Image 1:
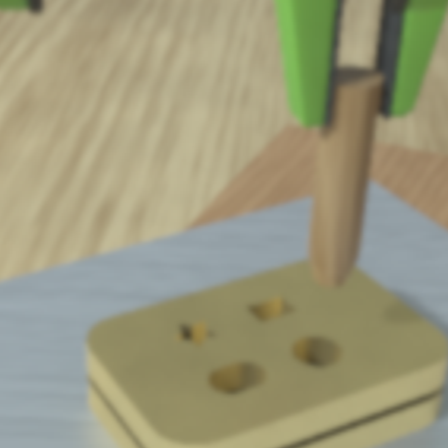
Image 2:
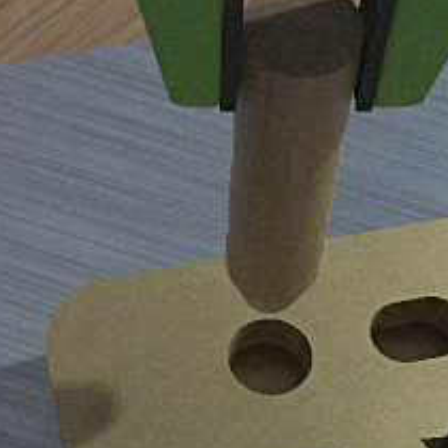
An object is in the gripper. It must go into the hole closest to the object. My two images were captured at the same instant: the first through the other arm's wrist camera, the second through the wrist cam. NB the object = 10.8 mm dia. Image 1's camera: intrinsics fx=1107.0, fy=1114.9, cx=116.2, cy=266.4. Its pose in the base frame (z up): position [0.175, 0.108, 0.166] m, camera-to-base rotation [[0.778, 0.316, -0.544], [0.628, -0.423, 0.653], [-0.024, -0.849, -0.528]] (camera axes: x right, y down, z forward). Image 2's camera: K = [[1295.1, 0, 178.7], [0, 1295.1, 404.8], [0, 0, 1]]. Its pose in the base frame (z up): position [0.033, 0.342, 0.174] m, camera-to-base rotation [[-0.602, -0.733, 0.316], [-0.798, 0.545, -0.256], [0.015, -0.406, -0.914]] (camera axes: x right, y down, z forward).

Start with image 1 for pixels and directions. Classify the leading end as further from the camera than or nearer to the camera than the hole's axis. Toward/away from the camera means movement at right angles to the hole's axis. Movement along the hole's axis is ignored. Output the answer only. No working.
further
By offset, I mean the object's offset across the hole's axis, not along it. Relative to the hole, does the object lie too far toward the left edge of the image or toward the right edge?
It lies too far toward the right edge.
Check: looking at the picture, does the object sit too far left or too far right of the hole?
Too far right
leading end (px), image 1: (330, 279)
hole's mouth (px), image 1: (317, 351)
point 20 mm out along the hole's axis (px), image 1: (323, 272)
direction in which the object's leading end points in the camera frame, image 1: [0.01, 0.85, 0.53]
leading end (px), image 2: (269, 288)
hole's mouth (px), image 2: (270, 356)
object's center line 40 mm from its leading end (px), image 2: (297, 66)
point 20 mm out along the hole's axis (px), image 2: (283, 280)
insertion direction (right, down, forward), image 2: [-0.02, 0.41, 0.91]
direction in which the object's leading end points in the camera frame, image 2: [0.00, 0.42, 0.91]
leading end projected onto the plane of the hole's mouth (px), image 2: (258, 356)
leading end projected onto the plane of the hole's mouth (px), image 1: (323, 349)
